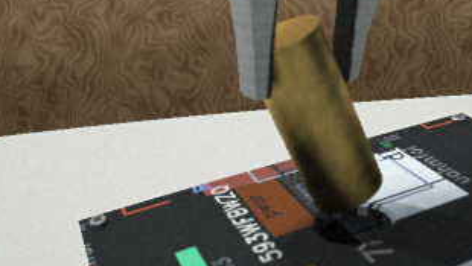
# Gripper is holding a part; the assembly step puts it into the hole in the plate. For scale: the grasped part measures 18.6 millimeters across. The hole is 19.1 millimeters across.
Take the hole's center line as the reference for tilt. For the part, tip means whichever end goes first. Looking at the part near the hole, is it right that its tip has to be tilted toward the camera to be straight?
Yes
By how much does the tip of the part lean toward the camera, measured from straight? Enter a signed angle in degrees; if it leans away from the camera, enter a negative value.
-6°
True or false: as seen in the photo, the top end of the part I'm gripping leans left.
True
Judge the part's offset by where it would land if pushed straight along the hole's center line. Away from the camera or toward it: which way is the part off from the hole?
away
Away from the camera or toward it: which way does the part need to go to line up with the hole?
toward
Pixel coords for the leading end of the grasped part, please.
(348, 188)
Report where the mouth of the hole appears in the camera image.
(354, 221)
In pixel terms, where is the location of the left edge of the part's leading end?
(314, 200)
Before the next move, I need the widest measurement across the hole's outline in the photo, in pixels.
75
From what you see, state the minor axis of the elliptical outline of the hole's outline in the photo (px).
39
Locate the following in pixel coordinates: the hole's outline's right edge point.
(391, 219)
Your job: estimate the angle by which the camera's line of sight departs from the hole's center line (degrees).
59
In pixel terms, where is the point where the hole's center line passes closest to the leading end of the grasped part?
(352, 195)
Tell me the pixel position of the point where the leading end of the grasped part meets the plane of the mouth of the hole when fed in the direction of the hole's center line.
(350, 215)
